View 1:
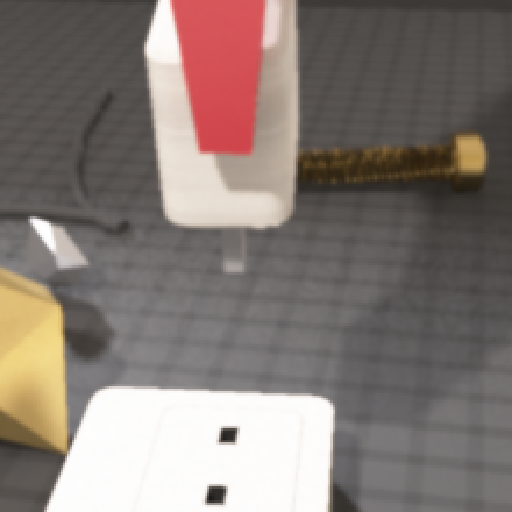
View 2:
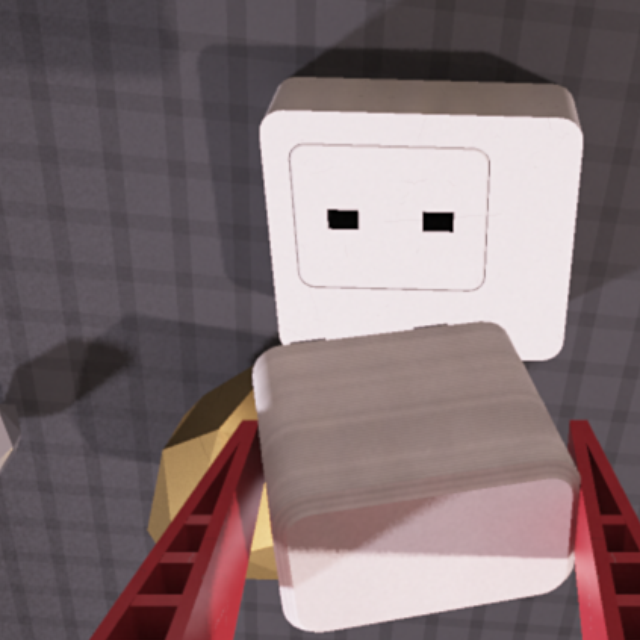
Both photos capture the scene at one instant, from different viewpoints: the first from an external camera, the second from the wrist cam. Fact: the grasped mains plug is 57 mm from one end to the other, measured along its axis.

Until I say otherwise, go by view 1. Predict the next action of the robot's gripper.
Swing the grasped mains plug's back end 13.1° away from the camera, pivoting on its tip. Move the grasped mains plug 5.9 mm left and 1.0 mm away from the camera. Then push it straight in.
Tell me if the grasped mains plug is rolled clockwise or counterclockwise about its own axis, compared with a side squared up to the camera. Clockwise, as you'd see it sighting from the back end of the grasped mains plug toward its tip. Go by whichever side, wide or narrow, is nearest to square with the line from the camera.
clockwise
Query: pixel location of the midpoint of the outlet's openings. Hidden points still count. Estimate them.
(222, 463)
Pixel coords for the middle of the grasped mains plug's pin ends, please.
(239, 229)
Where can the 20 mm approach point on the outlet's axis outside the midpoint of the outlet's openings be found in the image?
(219, 392)
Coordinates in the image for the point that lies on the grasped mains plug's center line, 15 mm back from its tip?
(236, 174)
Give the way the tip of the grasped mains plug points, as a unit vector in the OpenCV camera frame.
[0.06, 0.83, 0.56]
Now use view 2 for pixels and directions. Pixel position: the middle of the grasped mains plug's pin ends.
(369, 340)
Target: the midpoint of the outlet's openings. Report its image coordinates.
(390, 220)
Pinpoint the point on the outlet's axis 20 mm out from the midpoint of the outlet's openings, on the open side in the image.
(385, 261)
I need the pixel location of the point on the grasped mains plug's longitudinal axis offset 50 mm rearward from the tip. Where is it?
(424, 524)
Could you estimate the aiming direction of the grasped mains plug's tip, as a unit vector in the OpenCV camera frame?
[-0.23, -0.59, 0.77]
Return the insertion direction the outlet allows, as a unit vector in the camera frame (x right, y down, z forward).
[0.00, -0.61, 0.80]
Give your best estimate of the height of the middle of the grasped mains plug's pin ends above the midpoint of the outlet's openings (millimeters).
62.1 mm
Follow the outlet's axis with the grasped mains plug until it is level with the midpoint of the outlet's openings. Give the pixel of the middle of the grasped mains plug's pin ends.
(390, 196)
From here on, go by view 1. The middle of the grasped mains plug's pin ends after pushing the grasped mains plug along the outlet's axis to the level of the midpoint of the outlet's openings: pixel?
(247, 465)
